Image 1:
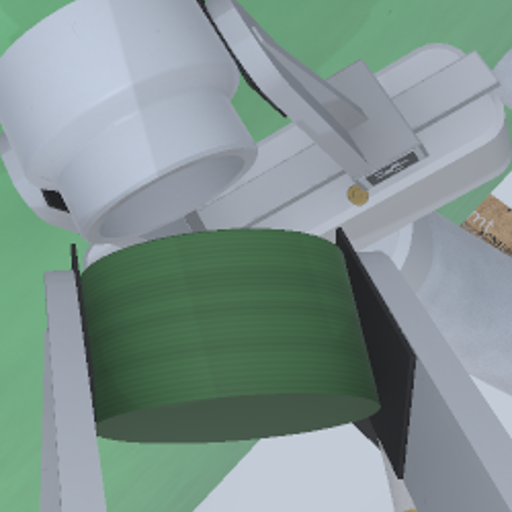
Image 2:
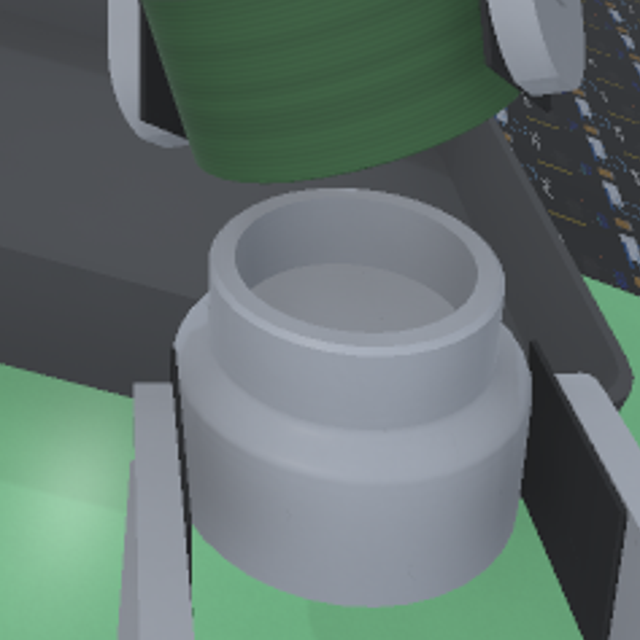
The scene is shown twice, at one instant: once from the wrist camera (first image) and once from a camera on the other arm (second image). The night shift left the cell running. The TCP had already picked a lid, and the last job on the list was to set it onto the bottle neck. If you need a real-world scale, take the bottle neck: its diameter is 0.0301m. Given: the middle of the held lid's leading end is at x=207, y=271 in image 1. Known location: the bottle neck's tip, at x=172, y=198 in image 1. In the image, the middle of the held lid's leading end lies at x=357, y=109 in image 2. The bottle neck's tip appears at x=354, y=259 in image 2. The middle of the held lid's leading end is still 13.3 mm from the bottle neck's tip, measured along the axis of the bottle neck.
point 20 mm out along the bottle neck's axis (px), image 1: x=239, y=322
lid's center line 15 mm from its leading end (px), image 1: x=226, y=386
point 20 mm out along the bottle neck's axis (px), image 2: x=364, y=87
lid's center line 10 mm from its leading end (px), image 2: x=330, y=21
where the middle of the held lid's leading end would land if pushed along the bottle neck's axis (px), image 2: x=351, y=216
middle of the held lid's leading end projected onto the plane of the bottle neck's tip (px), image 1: x=162, y=187
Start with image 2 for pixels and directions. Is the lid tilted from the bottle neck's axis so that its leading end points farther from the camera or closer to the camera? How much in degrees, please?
closer, 7.8 degrees
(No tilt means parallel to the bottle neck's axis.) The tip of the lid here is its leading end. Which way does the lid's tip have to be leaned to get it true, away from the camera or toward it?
Away
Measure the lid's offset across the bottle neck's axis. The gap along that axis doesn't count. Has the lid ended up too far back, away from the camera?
Yes
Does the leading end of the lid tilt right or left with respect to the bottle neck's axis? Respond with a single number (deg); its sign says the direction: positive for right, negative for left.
19.0
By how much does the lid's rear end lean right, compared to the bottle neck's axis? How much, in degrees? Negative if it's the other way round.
-19.0
